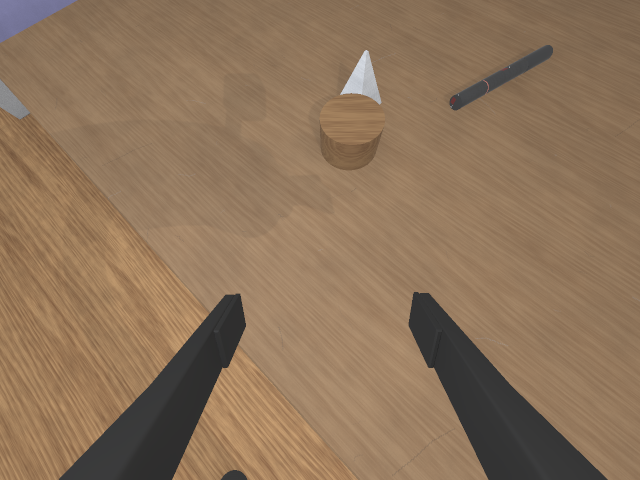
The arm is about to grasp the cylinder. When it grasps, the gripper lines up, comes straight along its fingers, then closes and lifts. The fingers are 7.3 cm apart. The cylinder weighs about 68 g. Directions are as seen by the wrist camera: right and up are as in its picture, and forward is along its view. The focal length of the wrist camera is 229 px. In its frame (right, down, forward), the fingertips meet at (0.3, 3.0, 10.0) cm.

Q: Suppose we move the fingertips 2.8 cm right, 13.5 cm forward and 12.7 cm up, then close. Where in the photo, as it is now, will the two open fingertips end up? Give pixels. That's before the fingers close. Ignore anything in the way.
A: (314, 146) and (385, 144)

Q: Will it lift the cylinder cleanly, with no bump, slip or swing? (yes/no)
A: yes
